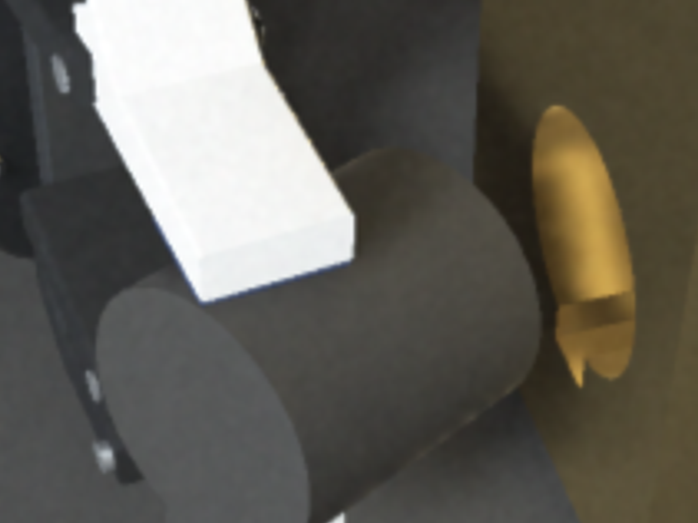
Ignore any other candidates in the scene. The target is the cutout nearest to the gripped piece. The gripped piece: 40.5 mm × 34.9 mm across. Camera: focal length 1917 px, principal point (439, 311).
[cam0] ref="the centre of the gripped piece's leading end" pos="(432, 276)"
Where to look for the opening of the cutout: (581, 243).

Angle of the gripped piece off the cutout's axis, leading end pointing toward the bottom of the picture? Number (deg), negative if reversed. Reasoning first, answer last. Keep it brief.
Leading end at (432, 276)
30 mm back along its center line: (260, 386)
If it were straight, that would be at (197, 328)
The difference has a component of 68.8 px toward the bottom of the picture
At about 8.42 px/mm, that's 68.8 / 8.42 = 8.2 mm
Its tail end leans asin(8.2 / 30) = 16° that way, so its leading end points toward the top of the picture
Answer: -16

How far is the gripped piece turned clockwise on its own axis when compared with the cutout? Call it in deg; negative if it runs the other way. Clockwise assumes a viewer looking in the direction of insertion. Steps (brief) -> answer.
Across its leading end, its midline runs from (332, 208) to (537, 348)
Matched to the cutout, that would run from (333, 206) to (536, 350)
So it's rolled about 1° anticlockwise
Answer: -1

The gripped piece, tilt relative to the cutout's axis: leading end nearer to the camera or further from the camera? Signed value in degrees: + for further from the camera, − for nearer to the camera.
27
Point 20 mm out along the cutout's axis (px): (432, 276)
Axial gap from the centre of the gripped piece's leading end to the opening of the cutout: 20.0 mm
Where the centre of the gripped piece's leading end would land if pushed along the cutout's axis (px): (581, 242)
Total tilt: 31 degrees
